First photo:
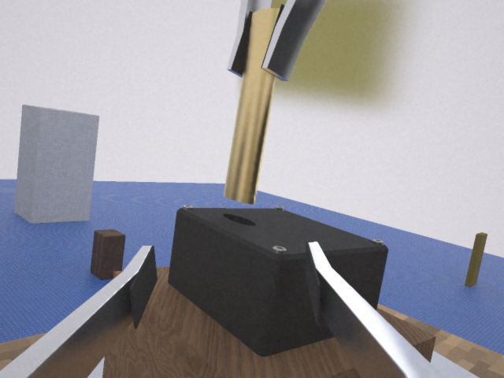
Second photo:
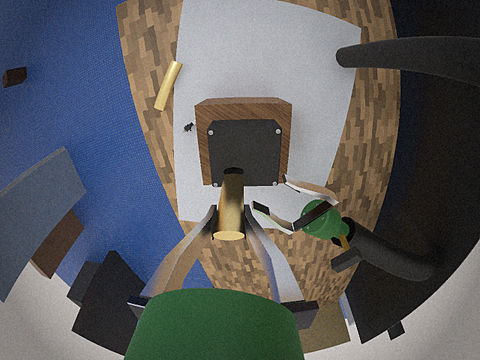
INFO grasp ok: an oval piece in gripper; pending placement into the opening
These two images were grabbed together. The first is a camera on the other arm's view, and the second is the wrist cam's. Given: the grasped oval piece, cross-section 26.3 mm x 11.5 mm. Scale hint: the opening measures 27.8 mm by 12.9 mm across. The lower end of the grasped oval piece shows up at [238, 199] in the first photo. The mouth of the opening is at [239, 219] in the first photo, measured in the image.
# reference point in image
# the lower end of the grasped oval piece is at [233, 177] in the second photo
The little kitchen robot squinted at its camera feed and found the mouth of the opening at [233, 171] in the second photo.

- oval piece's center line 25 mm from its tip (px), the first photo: [245, 156]
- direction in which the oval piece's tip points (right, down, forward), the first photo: [-0.16, 0.98, 0.10]
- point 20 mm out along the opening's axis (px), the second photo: [233, 179]
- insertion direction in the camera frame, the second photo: [0.00, -0.50, 0.87]
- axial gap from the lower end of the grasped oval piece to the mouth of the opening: 11.8 mm
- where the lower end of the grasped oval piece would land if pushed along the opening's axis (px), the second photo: [233, 173]
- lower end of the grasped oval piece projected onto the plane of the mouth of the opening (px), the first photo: [235, 219]
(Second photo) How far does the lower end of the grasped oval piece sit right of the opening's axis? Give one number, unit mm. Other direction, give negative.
0.2
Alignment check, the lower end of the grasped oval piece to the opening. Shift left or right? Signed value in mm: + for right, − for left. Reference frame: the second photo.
-0.2
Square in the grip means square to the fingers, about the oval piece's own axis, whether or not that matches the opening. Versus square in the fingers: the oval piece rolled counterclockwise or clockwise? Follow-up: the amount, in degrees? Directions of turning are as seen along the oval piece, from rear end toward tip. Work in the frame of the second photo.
0°
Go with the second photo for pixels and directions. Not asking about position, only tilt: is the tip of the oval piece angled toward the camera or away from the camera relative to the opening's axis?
away
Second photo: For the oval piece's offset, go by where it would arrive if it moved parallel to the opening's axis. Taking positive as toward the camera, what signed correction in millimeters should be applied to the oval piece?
+2.4 mm
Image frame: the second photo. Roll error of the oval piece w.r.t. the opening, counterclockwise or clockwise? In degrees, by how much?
0°
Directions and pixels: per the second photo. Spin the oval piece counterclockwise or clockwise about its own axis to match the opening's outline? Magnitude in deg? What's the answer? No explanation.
0°
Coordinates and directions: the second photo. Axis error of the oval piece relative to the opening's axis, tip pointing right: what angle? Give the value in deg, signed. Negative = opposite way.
1
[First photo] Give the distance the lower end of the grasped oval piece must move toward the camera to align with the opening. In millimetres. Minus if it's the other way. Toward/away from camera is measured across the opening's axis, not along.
-1.5
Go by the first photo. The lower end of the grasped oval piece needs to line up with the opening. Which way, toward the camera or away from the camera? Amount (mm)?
away, 1.5 mm
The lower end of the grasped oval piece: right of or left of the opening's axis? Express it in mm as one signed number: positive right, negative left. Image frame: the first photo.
-1.9
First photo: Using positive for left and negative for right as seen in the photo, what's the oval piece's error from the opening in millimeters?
+1.9 mm
